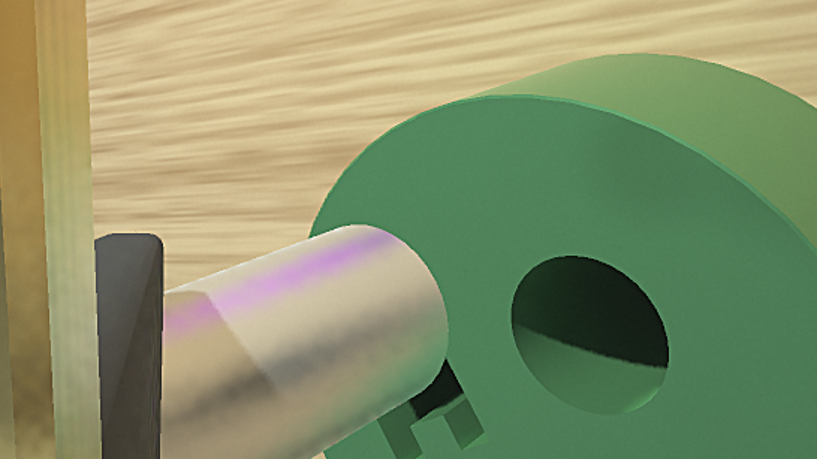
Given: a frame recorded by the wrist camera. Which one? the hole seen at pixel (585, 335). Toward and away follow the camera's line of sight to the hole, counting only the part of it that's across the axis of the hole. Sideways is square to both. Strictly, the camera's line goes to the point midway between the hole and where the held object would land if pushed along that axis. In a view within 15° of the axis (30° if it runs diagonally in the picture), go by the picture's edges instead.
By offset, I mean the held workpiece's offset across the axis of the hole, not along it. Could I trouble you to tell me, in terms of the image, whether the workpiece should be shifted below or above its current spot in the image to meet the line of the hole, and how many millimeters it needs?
Below, 18 mm
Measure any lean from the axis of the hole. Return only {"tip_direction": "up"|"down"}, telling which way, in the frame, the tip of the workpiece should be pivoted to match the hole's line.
{"tip_direction": "up"}
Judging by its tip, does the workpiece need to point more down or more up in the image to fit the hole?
up
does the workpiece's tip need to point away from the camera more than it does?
no
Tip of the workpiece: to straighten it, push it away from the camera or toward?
Toward
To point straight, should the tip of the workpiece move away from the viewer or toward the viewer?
toward
